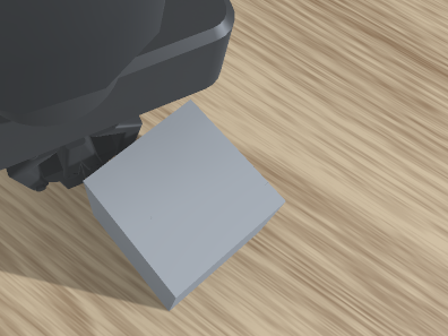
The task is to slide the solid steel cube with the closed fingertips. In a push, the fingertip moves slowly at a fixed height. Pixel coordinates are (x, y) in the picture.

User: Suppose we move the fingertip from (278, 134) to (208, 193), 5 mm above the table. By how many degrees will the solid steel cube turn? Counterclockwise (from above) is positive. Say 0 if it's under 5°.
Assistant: 0
